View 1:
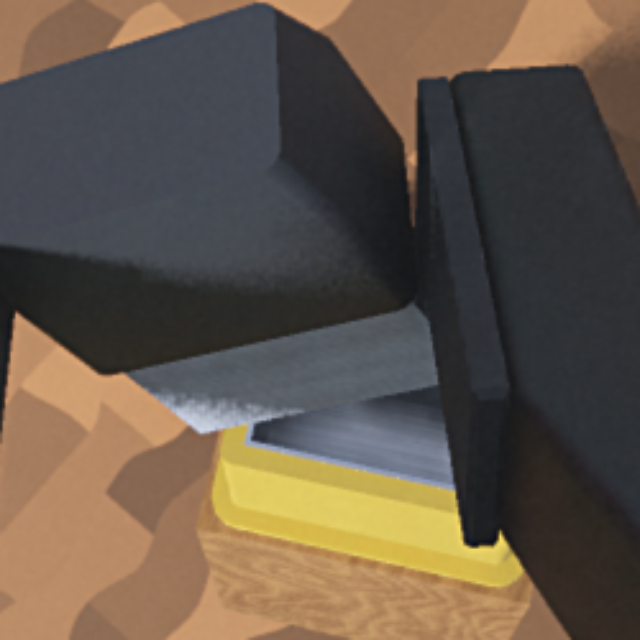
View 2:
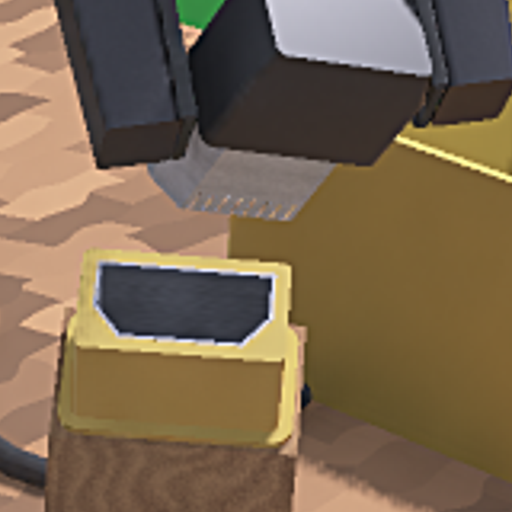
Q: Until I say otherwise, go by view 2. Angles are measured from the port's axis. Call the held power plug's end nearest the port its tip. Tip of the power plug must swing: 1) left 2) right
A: 2
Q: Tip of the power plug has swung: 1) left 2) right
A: 1
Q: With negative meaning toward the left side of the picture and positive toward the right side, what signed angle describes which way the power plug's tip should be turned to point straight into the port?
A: +23.1°
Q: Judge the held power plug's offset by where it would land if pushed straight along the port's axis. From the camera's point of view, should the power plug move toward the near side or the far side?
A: Toward the near side.
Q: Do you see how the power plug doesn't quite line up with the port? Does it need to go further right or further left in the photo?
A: It needs to go further left.
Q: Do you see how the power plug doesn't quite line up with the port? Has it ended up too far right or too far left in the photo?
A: It's ended up too far right.
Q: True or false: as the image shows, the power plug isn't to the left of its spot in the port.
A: True
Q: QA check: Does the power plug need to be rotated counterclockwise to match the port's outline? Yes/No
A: No
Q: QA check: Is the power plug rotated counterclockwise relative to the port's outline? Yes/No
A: Yes
